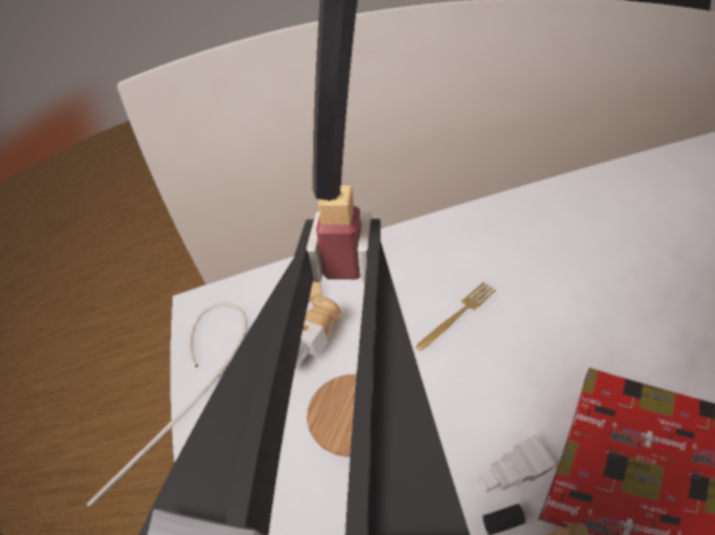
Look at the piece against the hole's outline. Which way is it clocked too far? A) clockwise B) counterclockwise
B

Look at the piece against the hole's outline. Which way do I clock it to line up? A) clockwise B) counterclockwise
A

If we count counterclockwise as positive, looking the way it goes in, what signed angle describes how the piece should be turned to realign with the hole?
-23°

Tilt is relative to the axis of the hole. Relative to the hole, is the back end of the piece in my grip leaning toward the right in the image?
Yes

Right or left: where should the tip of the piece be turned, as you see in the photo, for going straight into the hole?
right

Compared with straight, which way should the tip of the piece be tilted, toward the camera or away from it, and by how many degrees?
Toward the camera, 6°

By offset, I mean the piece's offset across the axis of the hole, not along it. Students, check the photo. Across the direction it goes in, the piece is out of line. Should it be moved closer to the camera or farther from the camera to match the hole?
Farther

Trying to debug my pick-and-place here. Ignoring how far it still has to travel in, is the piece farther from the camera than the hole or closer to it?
Closer
